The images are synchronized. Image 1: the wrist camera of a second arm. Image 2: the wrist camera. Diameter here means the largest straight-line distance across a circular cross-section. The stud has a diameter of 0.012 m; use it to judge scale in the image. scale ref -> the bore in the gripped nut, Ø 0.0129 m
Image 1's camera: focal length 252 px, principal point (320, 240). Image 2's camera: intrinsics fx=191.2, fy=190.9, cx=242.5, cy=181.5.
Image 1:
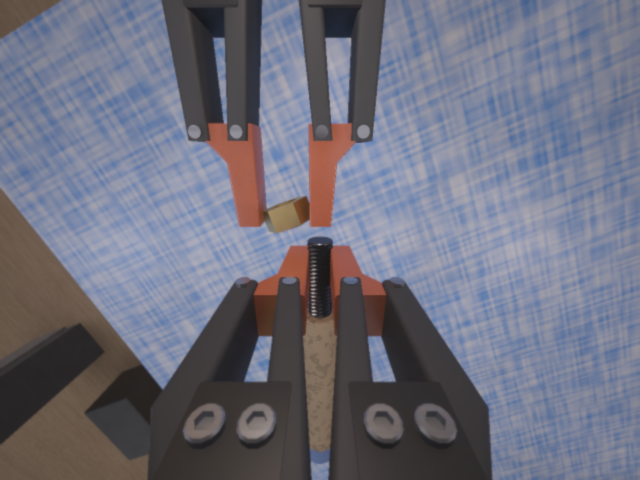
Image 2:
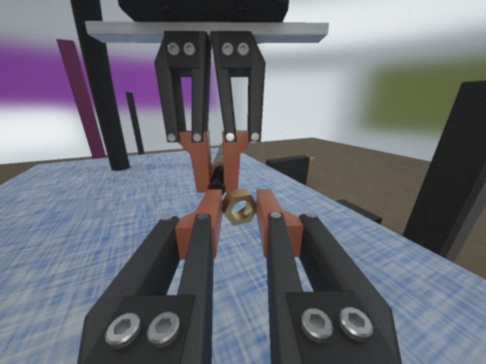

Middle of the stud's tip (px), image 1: (320, 240)
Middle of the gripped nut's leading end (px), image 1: (291, 224)
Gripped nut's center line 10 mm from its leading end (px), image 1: (283, 204)
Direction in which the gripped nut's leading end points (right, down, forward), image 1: [0.33, 0.91, 0.27]
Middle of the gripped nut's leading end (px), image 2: (236, 202)
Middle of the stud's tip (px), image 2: (216, 190)
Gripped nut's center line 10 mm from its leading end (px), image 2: (242, 210)
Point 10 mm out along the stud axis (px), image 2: (214, 197)
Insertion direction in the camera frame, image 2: [-0.02, -0.37, 0.93]
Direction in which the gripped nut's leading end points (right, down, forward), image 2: [-0.35, -0.37, 0.86]
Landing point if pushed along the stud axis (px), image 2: (236, 198)
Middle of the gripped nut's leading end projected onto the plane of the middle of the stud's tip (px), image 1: (292, 236)
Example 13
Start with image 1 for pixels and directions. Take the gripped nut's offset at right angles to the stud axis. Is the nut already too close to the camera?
No
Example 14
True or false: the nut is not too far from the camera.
False
